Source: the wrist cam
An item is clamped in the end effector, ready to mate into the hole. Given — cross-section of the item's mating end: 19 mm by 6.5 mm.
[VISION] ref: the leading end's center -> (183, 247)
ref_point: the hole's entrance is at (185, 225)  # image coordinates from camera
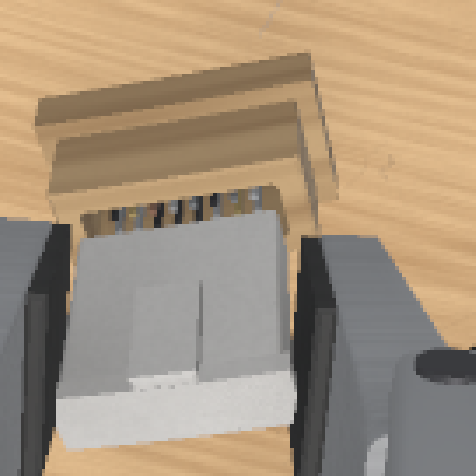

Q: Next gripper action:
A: It's lined up and straight, so guide it straight in.

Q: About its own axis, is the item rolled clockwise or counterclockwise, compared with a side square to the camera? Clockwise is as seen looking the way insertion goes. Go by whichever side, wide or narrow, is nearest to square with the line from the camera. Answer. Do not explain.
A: counterclockwise

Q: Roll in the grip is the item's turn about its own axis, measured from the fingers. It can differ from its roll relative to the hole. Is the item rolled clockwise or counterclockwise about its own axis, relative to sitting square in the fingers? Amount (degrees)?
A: counterclockwise, 15°
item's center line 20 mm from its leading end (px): (175, 407)
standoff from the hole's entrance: 3.2 mm
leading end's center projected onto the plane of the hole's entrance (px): (185, 224)
